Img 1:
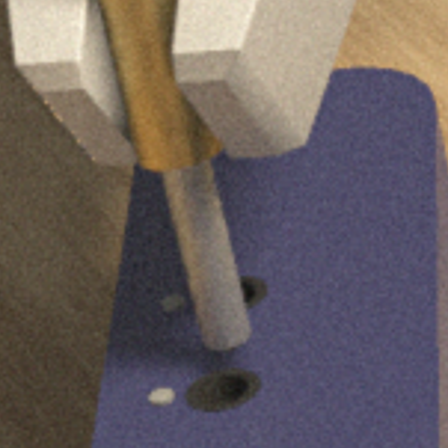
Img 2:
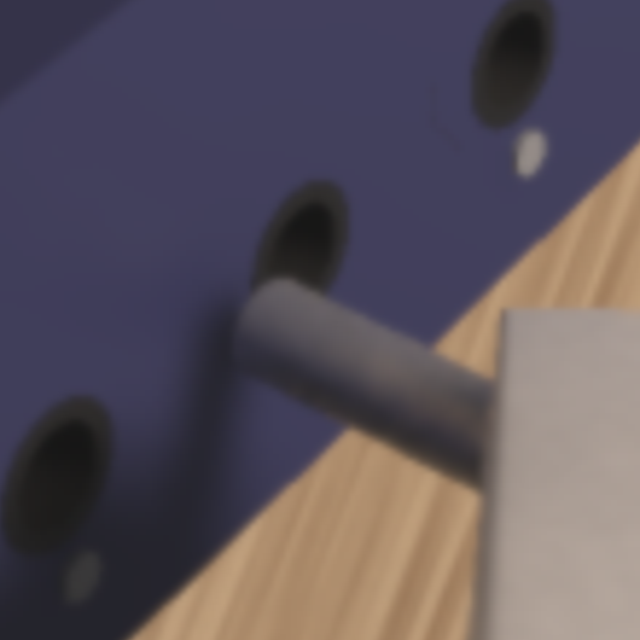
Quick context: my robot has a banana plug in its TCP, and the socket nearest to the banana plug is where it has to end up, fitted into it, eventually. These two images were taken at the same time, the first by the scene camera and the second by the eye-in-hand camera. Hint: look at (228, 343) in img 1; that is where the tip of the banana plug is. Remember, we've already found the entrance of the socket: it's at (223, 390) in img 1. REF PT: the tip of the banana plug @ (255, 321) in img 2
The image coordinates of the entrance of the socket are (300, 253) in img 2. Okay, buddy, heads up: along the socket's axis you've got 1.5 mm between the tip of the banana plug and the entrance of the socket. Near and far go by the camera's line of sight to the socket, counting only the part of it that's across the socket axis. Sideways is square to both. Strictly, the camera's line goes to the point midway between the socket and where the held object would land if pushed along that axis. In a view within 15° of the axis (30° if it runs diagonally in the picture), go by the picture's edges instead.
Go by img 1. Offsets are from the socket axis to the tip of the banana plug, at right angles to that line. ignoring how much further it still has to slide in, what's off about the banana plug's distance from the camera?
it's too far

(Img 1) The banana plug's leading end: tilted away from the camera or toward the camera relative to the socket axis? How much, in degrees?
Toward, 3°

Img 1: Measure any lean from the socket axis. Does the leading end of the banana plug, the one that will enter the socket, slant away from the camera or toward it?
toward
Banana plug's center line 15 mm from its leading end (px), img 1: (189, 182)
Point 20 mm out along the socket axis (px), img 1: (169, 179)
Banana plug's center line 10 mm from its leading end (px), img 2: (445, 416)
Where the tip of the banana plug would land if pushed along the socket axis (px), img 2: (226, 308)
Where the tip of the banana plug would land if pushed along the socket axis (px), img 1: (232, 358)

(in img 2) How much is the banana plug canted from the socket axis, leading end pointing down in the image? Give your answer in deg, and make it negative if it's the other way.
-3

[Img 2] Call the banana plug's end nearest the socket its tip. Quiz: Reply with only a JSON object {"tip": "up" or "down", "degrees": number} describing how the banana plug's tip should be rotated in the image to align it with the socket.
{"tip": "down", "degrees": 3}
